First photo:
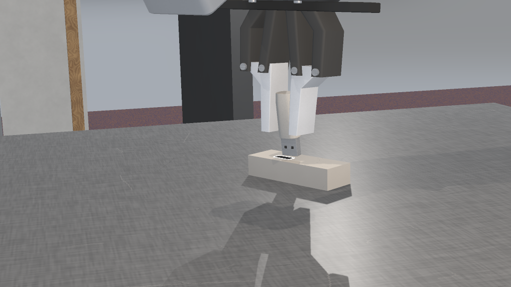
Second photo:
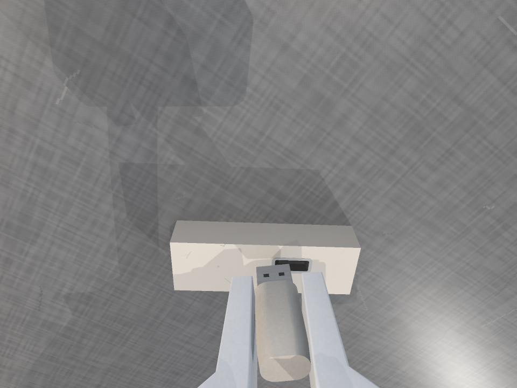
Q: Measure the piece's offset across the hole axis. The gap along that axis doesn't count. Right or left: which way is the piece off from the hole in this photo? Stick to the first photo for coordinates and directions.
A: It's off to the right.
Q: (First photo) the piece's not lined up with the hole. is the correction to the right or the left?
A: to the left
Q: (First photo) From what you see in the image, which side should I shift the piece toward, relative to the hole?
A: The left
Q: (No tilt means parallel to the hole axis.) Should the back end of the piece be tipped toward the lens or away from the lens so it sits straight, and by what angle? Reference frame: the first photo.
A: Away from the lens, 3°
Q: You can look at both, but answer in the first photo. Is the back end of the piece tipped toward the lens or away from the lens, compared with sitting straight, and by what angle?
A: Toward the lens, 3°
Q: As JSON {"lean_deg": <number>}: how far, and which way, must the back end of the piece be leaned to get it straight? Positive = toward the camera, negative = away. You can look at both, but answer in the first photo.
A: {"lean_deg": -3}
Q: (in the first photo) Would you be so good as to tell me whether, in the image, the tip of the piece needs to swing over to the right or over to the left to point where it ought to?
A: It needs to swing 4° over to the left.
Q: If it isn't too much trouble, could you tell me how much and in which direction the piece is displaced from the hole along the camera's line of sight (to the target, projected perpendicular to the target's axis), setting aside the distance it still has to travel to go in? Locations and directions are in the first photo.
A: 4.8 mm toward the camera
